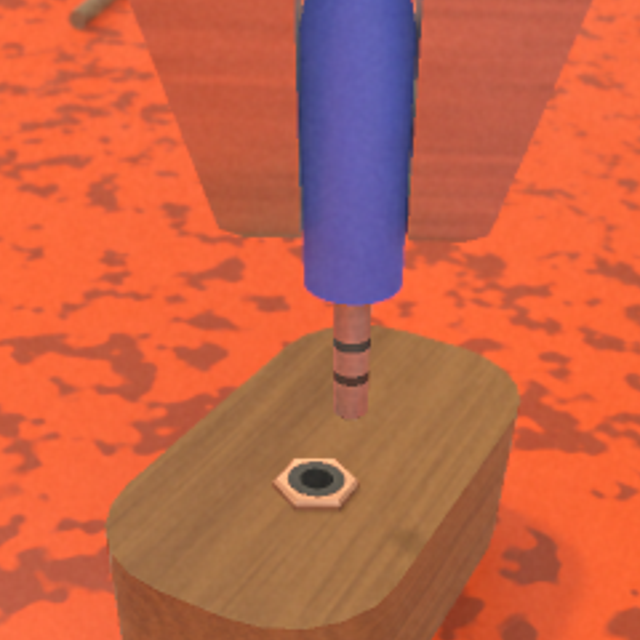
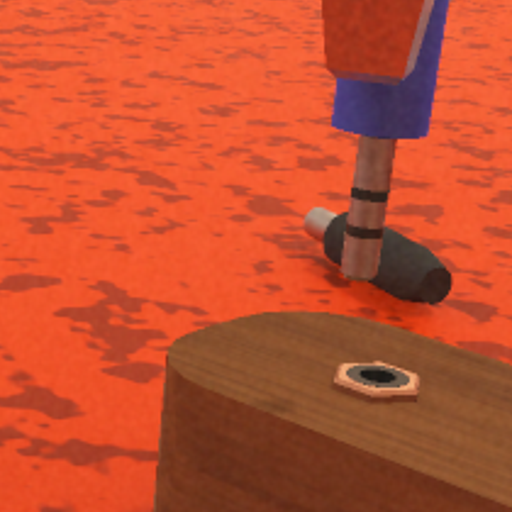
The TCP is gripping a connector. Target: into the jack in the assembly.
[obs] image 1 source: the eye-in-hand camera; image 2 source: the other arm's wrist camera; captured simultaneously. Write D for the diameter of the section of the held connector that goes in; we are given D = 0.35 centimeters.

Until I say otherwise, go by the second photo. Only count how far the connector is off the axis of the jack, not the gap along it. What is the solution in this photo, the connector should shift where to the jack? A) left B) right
B
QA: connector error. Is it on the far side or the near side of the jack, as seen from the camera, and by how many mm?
Near side, 3 mm
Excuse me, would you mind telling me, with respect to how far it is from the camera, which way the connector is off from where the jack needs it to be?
Too near the camera
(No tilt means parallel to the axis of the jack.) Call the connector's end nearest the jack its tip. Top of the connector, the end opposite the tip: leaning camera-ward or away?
Away
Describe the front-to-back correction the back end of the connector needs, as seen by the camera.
Leaning toward the camera
